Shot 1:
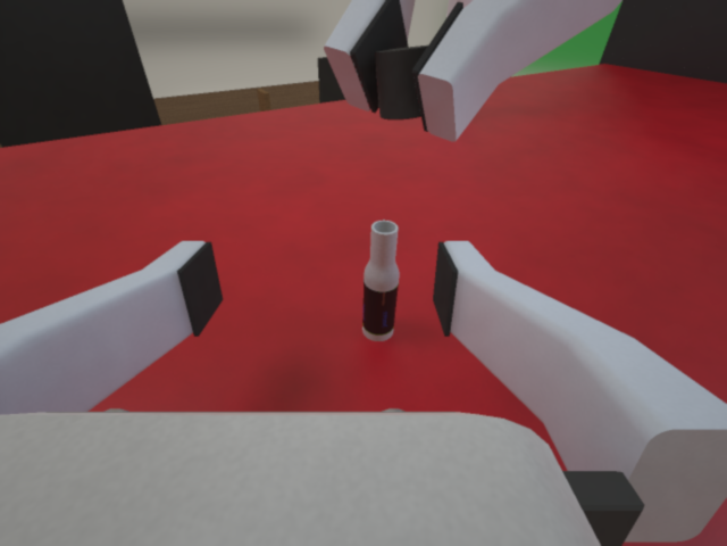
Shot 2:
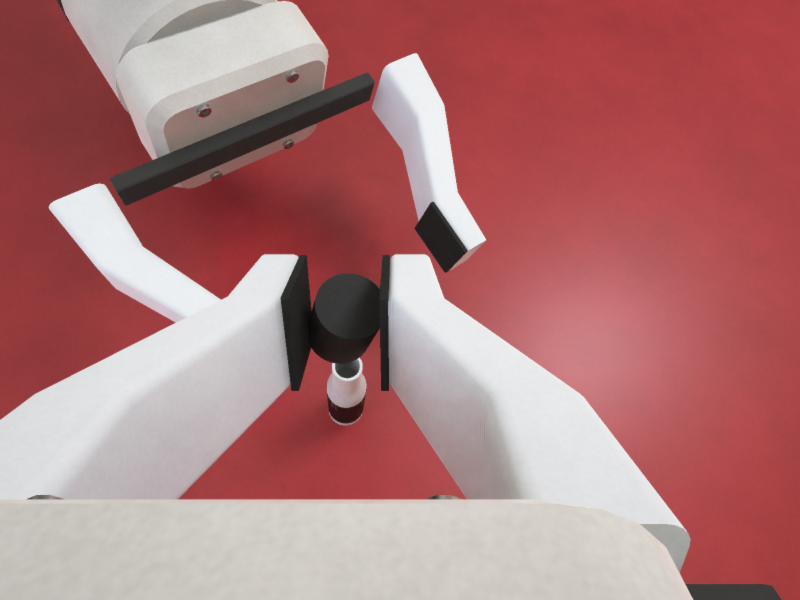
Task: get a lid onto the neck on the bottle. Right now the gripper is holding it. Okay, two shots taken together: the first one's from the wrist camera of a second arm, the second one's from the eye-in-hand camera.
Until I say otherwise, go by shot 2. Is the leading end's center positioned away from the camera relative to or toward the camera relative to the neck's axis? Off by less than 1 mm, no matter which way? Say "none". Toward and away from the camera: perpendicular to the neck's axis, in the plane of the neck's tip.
Toward

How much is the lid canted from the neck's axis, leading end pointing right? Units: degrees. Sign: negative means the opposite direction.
-9.3

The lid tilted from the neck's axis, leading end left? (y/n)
Yes
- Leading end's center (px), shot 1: (406, 114)
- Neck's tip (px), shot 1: (384, 226)
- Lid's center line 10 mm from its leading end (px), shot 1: (404, 78)
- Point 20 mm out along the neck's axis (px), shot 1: (388, 176)
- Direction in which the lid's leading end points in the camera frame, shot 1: [0.11, 0.83, 0.54]
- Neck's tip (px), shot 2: (347, 366)
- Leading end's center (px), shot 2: (339, 333)
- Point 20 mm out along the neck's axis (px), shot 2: (348, 344)
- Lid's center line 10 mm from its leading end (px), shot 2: (345, 318)
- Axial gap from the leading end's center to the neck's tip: 39.4 mm
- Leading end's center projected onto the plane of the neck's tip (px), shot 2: (339, 379)
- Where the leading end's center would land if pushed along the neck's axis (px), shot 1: (396, 224)
